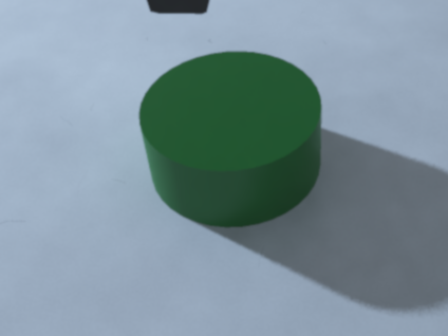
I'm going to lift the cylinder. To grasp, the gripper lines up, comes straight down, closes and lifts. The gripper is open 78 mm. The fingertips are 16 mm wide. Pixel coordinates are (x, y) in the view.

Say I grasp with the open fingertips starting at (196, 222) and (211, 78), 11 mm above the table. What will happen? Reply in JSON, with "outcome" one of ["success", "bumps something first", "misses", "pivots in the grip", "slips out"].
{"outcome": "success"}
